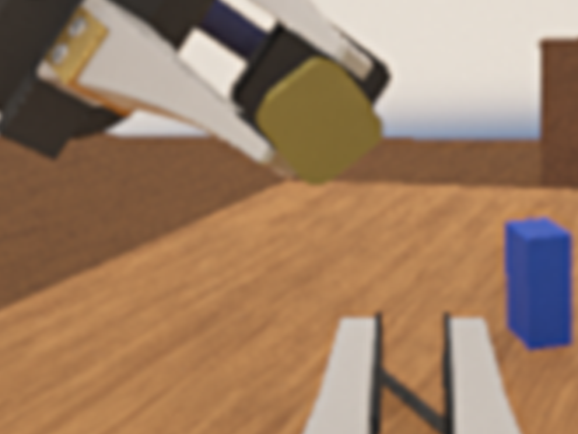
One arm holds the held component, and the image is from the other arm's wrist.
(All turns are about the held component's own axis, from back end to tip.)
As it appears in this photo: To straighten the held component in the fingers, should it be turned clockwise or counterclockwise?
counterclockwise

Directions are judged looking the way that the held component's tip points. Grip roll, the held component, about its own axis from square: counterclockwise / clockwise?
counterclockwise

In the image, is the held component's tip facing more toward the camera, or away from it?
toward

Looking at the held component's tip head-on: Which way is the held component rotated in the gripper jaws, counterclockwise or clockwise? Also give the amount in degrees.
clockwise, 17 degrees

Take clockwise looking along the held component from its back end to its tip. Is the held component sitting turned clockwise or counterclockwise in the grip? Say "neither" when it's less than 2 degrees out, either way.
counterclockwise
